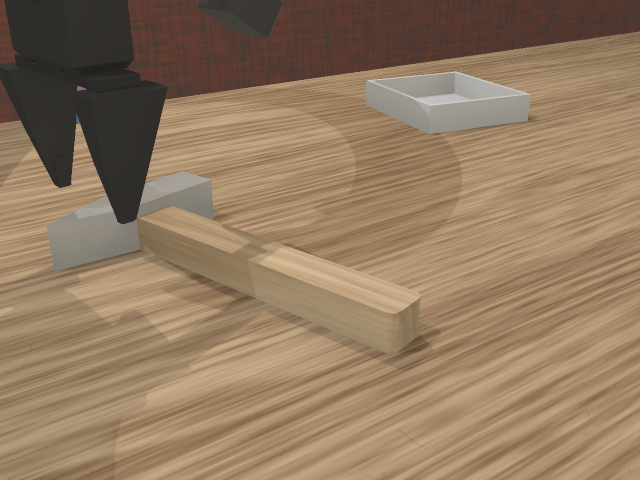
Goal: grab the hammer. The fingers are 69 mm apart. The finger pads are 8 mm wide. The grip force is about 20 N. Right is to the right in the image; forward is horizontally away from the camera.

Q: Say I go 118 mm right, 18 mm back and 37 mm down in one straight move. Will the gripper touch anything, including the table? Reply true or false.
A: true
